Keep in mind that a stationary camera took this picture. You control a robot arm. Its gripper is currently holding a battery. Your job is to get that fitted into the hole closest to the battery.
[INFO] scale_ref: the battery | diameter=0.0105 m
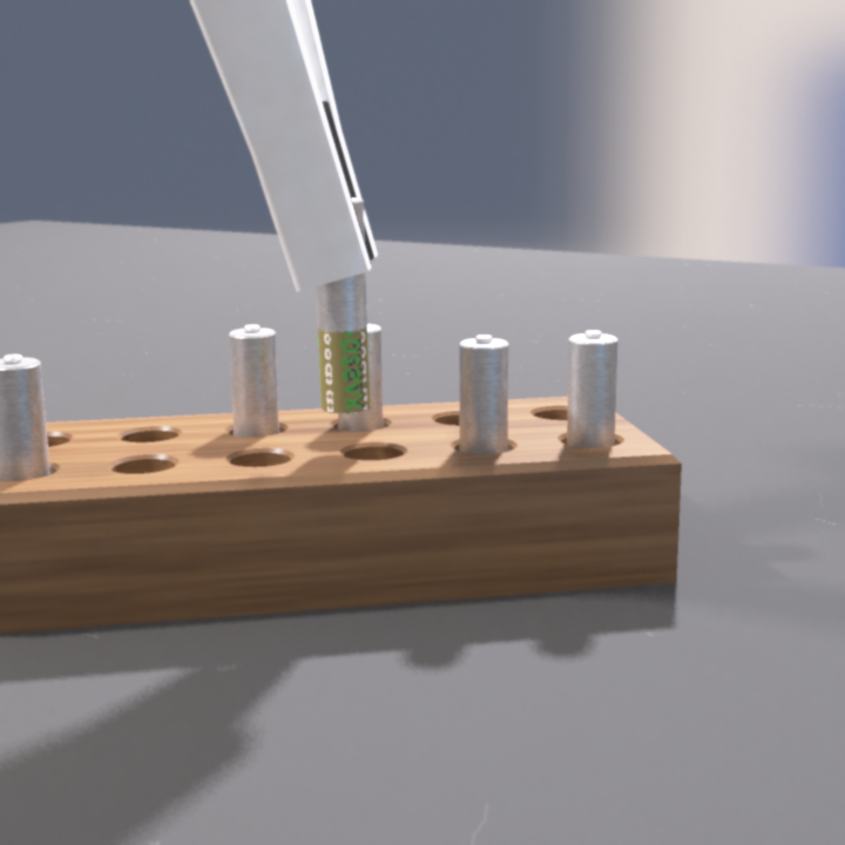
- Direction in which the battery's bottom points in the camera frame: [0.03, 0.97, 0.24]
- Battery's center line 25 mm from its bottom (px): (341, 292)
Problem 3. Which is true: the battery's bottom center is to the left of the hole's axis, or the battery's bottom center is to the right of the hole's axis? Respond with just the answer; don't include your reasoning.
Left
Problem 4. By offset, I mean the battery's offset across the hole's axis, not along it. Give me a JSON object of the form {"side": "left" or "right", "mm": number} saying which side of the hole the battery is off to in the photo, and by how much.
{"side": "left", "mm": 5.6}
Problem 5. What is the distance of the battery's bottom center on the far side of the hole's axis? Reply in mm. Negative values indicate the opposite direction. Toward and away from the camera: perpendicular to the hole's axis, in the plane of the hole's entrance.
1.0
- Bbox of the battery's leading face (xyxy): [322, 403, 369, 414]
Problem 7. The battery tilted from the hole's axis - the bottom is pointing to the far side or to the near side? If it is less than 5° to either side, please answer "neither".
neither
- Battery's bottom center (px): (346, 408)
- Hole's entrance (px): (373, 451)
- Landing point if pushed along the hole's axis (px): (347, 450)
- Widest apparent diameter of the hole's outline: 61 px
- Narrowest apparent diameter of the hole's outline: 17 px
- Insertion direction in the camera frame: [0.01, 0.97, 0.24]
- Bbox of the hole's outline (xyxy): [343, 442, 404, 459]
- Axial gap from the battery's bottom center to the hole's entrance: 9.2 mm
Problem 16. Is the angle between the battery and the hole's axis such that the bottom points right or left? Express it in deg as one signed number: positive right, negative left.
1
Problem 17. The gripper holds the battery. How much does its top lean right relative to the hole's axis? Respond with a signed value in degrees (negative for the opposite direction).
-1
